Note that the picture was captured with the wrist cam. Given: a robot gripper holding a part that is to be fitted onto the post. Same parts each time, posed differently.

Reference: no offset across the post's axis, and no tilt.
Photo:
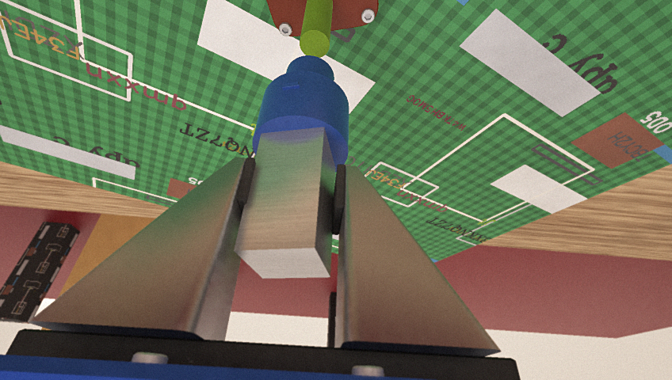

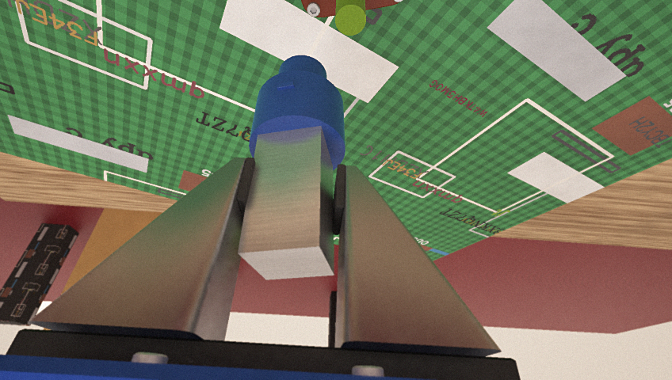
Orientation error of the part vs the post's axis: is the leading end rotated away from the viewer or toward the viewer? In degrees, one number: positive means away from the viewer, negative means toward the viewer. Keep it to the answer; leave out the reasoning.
0

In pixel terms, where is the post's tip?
(350, 20)

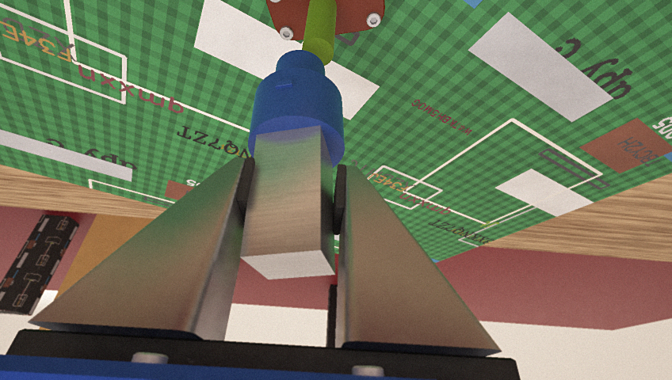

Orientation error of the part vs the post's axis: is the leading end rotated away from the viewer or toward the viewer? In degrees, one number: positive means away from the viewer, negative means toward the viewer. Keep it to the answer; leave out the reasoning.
-1

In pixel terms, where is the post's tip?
(317, 53)

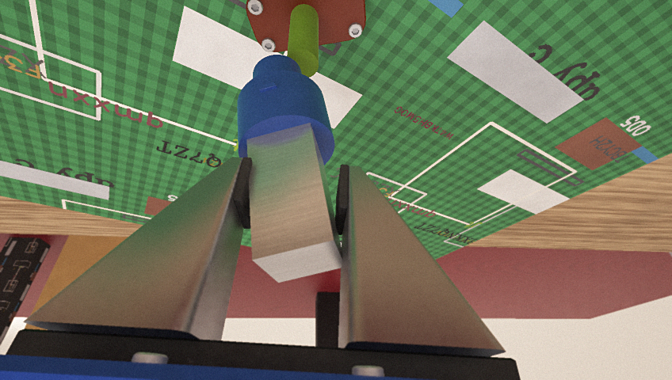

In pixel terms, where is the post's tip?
(302, 64)

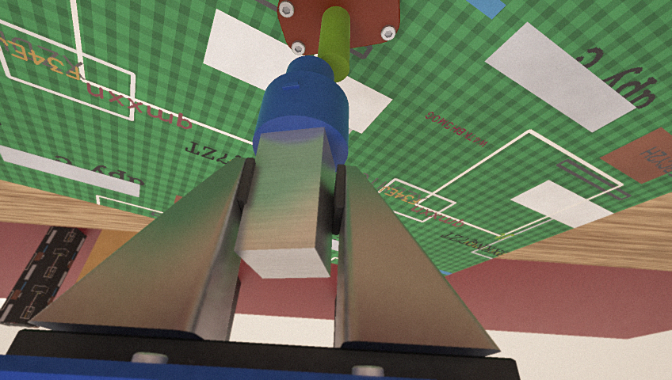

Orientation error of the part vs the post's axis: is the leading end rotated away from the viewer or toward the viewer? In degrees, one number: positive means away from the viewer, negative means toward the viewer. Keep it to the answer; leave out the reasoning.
0

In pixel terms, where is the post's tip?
(332, 68)
